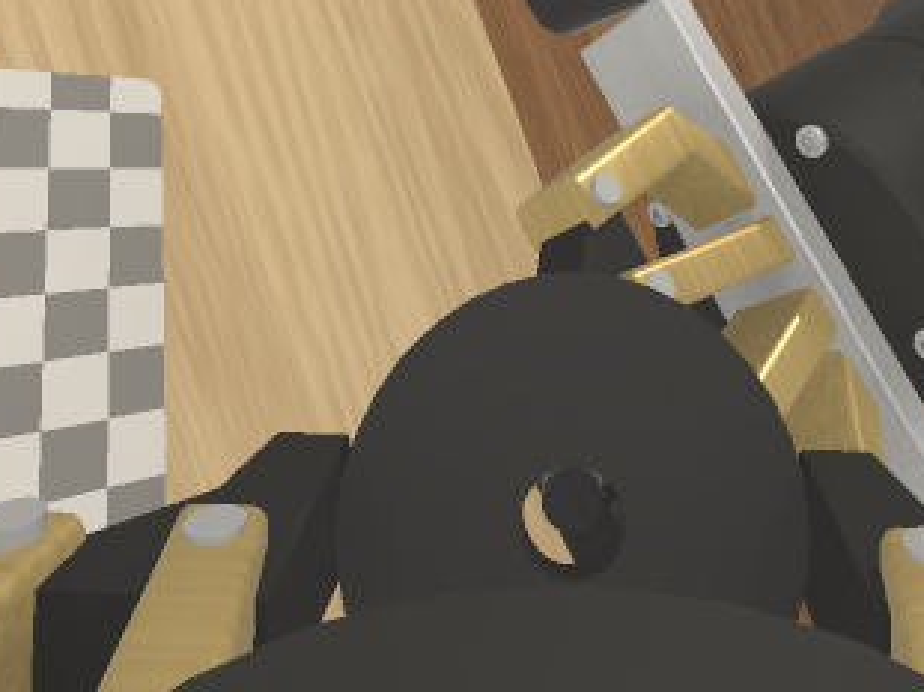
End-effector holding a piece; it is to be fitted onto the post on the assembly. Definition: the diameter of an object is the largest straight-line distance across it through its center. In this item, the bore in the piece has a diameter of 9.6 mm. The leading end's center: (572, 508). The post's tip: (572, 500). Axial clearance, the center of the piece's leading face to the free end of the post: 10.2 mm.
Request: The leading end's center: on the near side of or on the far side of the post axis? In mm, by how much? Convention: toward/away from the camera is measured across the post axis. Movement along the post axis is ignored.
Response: 2.3 mm to the near side
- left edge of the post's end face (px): (542, 500)
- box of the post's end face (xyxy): [542, 466, 603, 533]
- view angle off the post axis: 16°
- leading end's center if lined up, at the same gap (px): (572, 534)
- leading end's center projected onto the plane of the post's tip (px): (572, 476)
